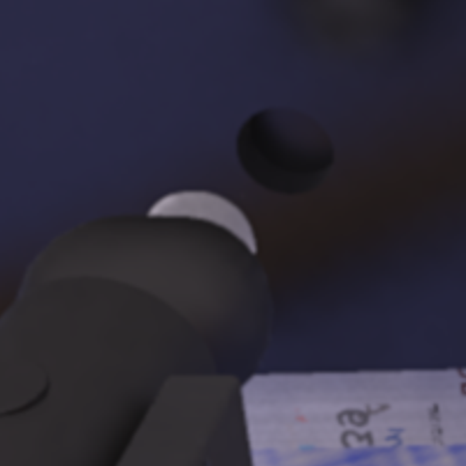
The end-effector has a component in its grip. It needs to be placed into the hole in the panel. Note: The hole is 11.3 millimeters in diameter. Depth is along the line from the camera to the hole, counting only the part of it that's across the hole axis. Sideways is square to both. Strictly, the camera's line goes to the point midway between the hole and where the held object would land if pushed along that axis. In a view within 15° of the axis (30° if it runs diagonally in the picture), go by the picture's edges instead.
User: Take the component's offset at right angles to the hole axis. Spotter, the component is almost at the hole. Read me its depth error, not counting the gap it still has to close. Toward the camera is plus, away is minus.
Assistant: +3.4 mm
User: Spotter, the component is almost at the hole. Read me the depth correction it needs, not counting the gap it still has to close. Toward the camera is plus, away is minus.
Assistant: -3.4 mm
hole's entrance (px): (285,151)
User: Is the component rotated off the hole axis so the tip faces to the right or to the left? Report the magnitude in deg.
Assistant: right, 1°
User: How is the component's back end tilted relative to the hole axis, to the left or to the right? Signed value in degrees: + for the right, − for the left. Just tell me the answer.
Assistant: -1
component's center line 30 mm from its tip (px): (77,415)
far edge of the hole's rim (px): (262,186)
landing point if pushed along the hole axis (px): (279,118)
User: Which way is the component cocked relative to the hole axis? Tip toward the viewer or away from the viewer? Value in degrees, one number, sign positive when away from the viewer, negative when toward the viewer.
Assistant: -2
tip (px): (204,234)
